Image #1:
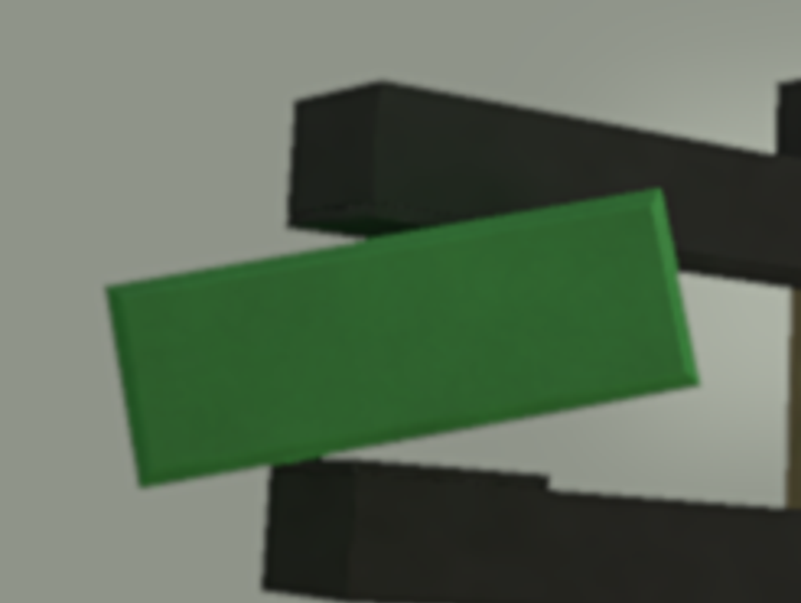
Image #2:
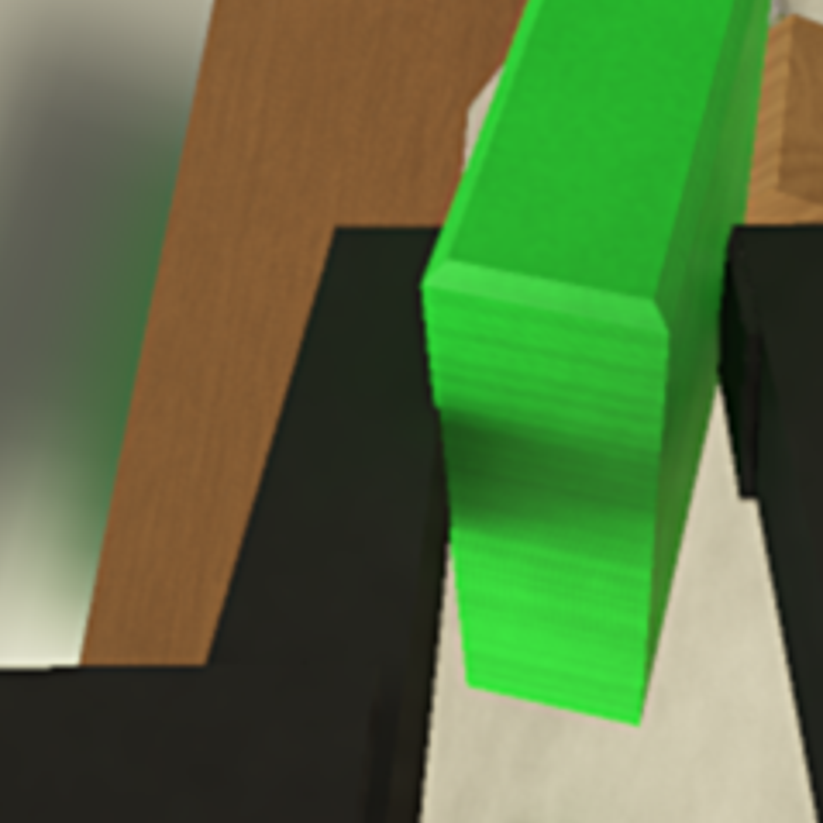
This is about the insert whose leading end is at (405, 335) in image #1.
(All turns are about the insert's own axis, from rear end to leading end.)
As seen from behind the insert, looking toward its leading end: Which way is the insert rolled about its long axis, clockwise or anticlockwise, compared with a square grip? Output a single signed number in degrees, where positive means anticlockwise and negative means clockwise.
-14

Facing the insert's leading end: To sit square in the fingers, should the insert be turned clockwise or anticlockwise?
Clockwise

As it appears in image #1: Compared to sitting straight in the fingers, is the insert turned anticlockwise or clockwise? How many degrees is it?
14° anticlockwise

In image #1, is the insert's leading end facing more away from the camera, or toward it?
Toward
